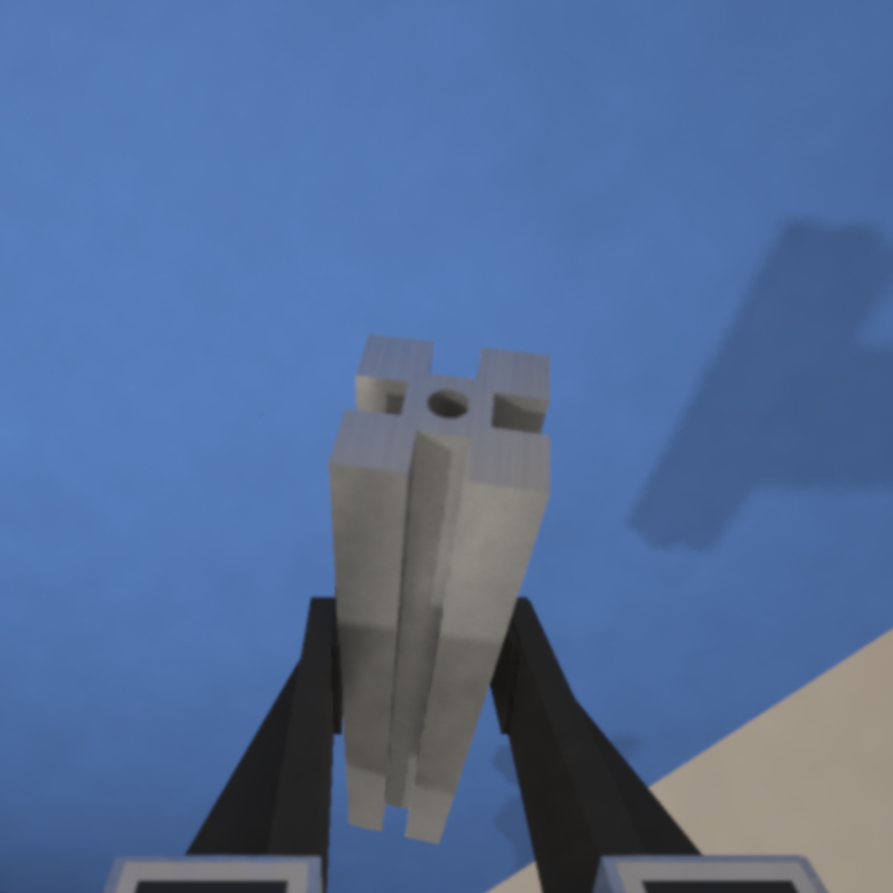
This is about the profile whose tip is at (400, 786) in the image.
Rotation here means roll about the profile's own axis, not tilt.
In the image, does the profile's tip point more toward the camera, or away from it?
Away

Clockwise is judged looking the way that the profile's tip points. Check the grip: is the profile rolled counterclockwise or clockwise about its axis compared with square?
Clockwise
